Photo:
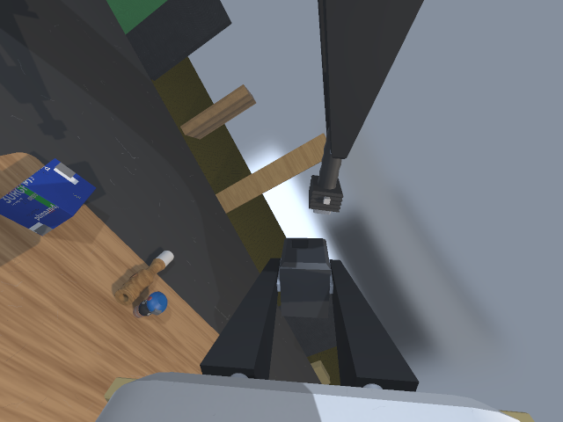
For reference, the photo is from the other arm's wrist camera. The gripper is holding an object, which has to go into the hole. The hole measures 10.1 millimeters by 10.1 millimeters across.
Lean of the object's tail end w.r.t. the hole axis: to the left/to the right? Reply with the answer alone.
right

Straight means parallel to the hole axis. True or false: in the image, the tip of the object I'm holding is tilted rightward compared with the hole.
False

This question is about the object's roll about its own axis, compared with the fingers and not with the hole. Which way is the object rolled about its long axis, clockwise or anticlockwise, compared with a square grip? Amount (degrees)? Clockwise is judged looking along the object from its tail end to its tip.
Unclear from this view: somewhere between 11° clockwise and 17° anticlockwise. A closer look or another angle would help.

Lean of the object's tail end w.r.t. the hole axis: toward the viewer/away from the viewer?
toward

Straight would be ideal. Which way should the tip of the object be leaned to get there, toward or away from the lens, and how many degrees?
Toward the lens, 9°

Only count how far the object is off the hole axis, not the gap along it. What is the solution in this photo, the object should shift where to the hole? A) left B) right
A

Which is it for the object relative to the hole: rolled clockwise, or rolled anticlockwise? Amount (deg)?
Can't tell exactly from this view: somewhere between 9° clockwise and 19° anticlockwise. A closer look or another angle would help.

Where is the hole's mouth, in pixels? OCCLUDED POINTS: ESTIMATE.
[299, 243]

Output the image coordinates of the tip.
[321, 209]

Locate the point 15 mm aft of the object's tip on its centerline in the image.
[326, 184]

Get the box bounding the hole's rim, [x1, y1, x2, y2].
[290, 238, 308, 248]

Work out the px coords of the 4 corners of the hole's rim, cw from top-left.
[291, 238], [308, 239], [308, 248], [290, 247]

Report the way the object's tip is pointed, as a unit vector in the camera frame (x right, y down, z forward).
[-0.09, 0.84, 0.54]

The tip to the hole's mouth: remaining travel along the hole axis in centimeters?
2.31 cm

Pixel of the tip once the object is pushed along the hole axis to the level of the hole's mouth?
[319, 247]

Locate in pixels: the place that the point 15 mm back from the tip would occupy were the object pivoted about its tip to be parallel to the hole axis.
[322, 182]
